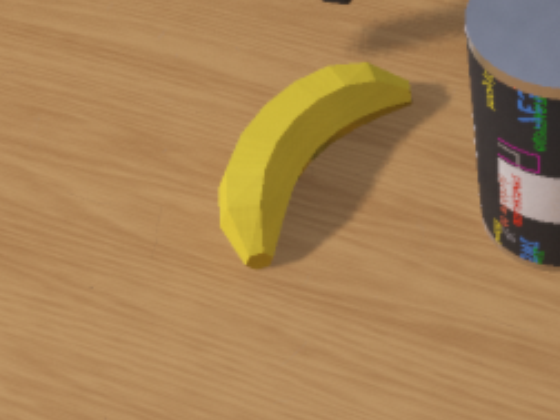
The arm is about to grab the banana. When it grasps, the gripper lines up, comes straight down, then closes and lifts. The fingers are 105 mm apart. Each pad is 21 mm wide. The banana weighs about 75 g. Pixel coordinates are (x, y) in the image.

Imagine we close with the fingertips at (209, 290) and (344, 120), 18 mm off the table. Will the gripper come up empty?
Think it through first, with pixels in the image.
Way in: a finger hits the banana at (323, 94).
Answer: Yes.
